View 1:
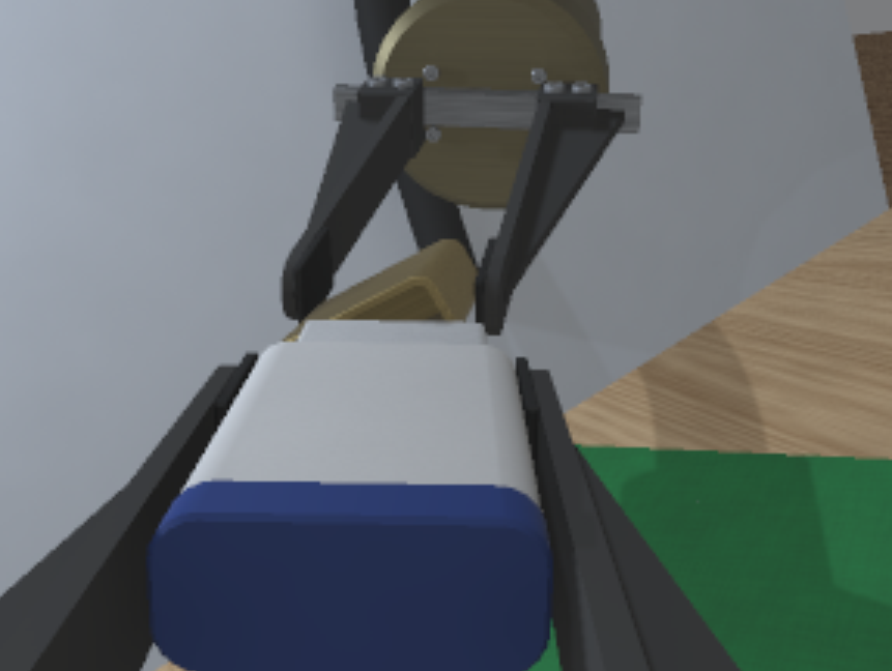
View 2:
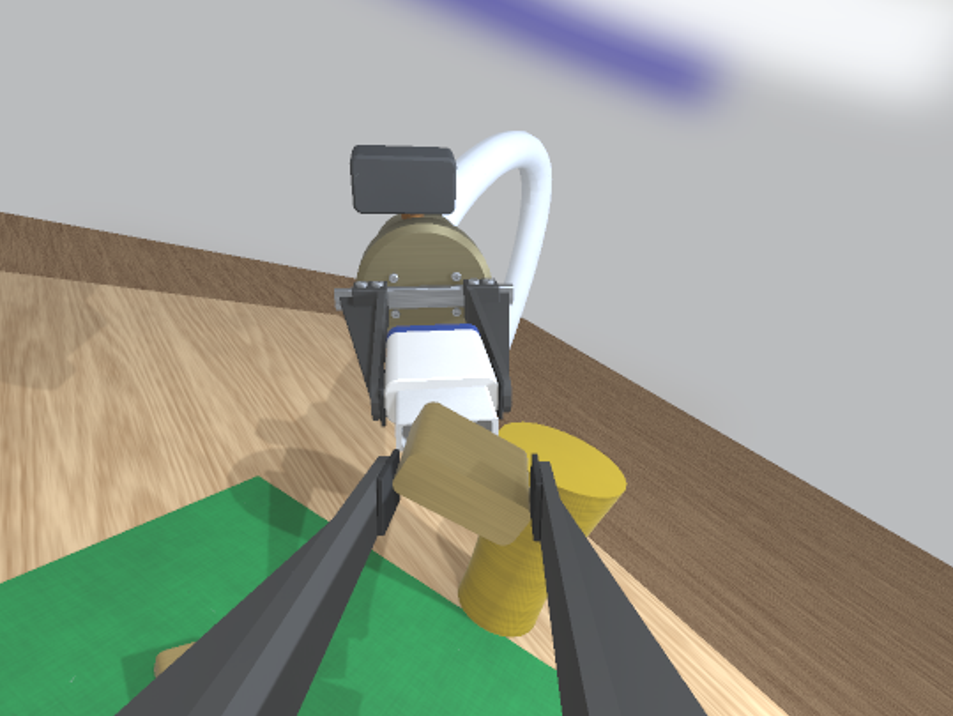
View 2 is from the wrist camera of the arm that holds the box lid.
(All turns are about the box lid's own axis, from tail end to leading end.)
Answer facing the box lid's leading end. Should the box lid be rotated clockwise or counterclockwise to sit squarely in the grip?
Clockwise
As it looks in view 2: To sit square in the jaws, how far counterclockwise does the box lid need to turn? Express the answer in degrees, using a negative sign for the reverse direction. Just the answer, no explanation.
30.8
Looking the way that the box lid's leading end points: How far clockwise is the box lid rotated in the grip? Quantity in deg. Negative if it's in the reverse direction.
30.8
